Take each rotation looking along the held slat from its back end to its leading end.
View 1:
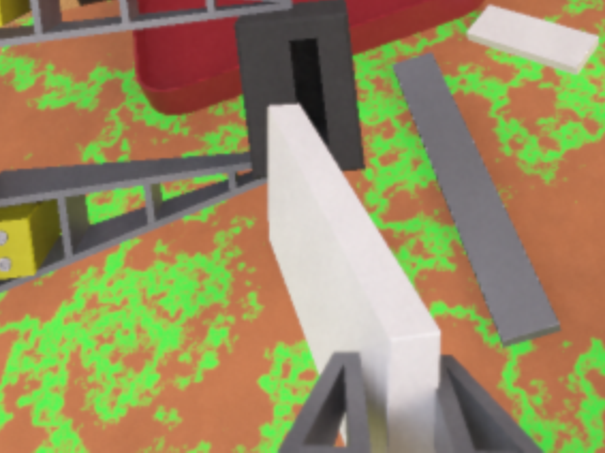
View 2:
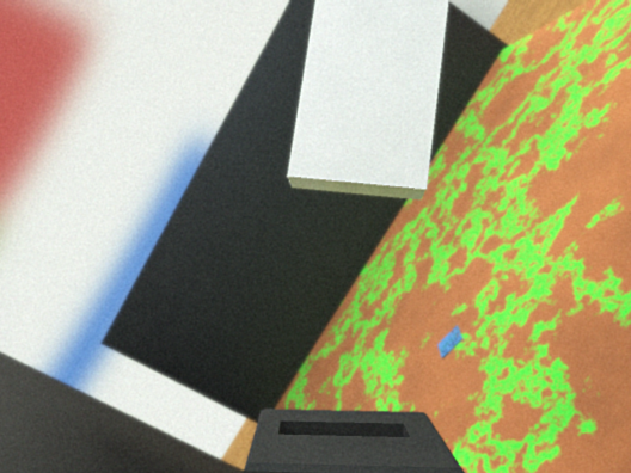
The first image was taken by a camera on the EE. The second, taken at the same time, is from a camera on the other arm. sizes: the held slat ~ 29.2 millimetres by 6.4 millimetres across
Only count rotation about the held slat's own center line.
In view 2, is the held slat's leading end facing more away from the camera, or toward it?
Toward

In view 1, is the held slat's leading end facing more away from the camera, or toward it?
Away

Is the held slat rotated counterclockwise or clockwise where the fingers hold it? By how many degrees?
1° clockwise
